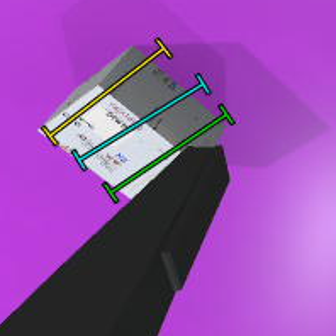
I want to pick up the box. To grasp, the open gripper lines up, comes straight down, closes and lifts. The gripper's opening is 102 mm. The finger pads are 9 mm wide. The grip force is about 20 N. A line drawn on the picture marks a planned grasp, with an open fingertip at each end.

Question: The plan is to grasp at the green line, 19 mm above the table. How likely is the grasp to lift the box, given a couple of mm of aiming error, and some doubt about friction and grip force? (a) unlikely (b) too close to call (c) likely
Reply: c
